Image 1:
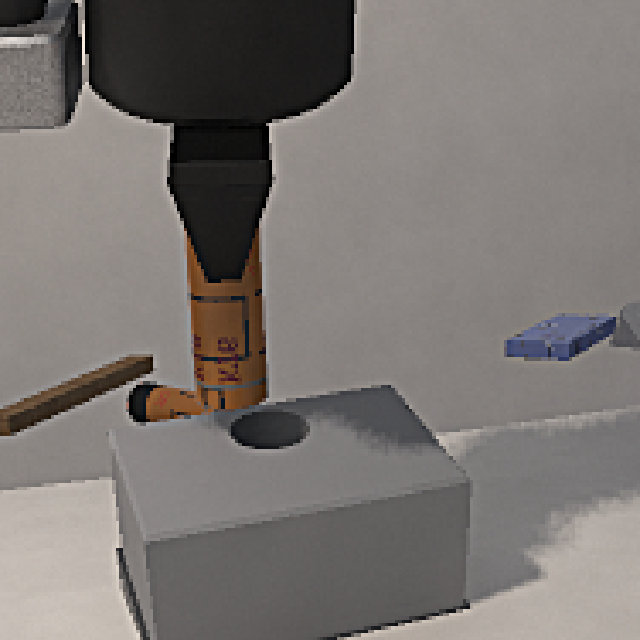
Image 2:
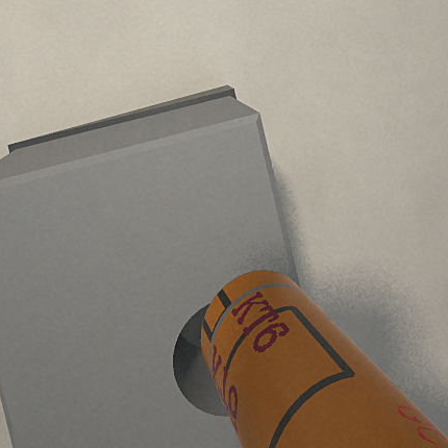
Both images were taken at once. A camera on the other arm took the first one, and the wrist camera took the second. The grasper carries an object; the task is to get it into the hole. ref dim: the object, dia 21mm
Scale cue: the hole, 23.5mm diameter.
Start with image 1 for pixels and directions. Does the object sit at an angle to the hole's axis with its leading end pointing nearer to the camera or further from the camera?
Nearer
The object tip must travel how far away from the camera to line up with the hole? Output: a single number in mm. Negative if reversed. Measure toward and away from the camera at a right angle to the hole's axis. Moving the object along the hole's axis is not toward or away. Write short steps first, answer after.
Image 1: leading end at (232, 398), hole at (269, 429)
Image 2: leading end at (256, 327), hole at (232, 356)
Let g be the gap along the axis, d the offset away from image 1's camera, and s the offset to the right in image 1
s ≈ -10.4 mm
In image 1 it looks 9.4 mm out along the axis: 0.87 g + 0.49 d + 0.01 s = 9.4
In image 2 it looks 5.5 mm across the axis (right is positive): 0.97 d - 0.24 s = 5.5
Solving: g = 9.2 mm, d = 3.1 mm
Answer: -3.1
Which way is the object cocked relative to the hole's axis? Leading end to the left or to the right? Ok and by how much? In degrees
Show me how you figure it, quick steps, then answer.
Leading end at (232, 398)
30 mm back along its center line: (226, 297)
If it were straight, that would be at (227, 302)
The difference has a component of 1.7 px to the left
At about 3.55 px/mm, that's 1.7 / 3.55 = 0.5 mm
Its tail end leans asin(0.5 / 30) = 1° that way, so its leading end points to the right
Answer: Right, 1°
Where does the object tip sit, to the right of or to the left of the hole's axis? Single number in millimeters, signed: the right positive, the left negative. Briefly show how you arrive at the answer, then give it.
Leading end at (232, 398), hole at (269, 429)
Gap along the axis ≈ 9.2 mm
Pushed straight in, it lands at (233, 425)
Its miss has a component of 35.5 px to the left
Scale that way ≈ 3.41 px/mm
Offset = 35.5 / 3.41 = 10.4 mm
Answer: -10.4
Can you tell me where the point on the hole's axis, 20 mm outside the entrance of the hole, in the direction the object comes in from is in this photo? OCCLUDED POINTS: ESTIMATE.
(267, 367)
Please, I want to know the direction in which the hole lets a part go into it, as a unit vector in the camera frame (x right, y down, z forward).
[-0.02, 0.90, 0.44]
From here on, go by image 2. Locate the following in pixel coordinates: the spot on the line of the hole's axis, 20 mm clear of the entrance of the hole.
(250, 431)
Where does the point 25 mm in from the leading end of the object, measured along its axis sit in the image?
(319, 422)
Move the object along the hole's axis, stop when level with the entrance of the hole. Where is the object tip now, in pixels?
(247, 302)
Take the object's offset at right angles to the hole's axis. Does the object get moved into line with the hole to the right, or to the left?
left
